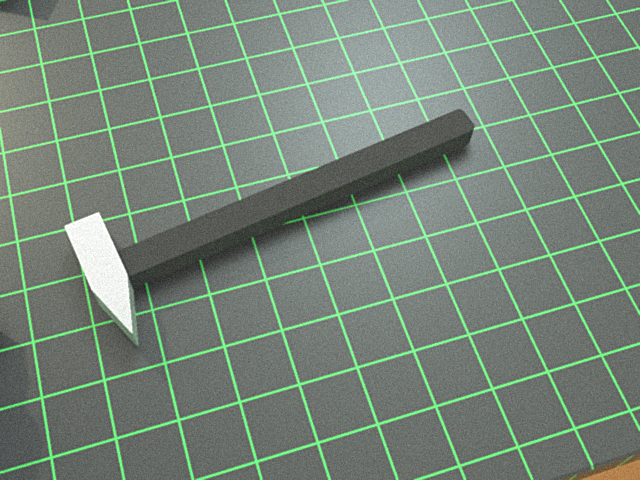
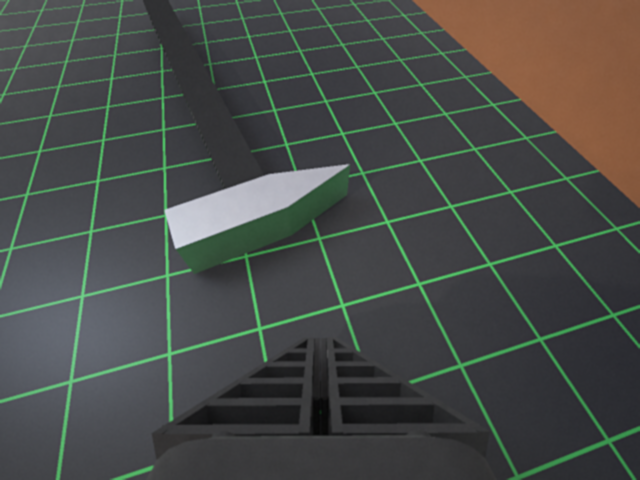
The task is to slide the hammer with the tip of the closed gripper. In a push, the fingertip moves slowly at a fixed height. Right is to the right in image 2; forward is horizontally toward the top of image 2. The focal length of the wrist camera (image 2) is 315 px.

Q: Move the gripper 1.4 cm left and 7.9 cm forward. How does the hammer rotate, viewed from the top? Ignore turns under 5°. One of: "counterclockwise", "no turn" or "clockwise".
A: counterclockwise
